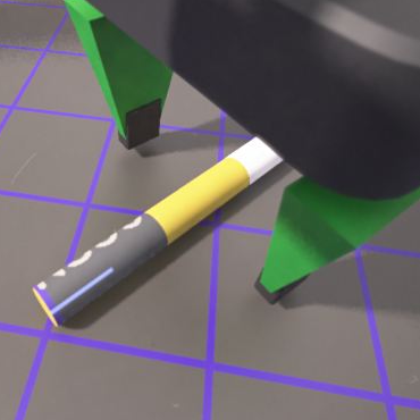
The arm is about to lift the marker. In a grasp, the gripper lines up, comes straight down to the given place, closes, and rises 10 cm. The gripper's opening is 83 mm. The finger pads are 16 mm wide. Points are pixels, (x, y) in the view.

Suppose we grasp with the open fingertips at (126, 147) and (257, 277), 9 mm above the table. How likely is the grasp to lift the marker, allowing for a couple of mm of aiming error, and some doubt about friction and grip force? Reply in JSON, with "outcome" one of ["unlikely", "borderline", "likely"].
{"outcome": "borderline"}
